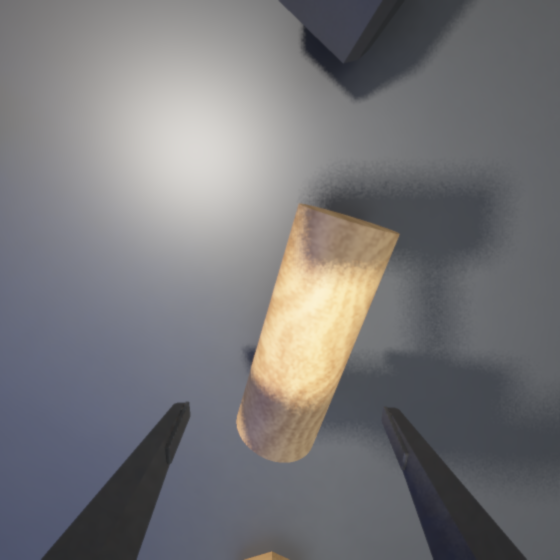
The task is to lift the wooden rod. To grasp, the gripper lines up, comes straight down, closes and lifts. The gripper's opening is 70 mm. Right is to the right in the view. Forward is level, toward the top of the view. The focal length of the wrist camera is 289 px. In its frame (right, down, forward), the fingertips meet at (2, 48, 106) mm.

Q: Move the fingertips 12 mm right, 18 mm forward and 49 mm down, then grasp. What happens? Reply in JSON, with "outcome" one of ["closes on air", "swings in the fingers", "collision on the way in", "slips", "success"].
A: {"outcome": "success"}

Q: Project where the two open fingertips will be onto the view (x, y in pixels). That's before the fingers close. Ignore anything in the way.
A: (239, 308) and (377, 311)
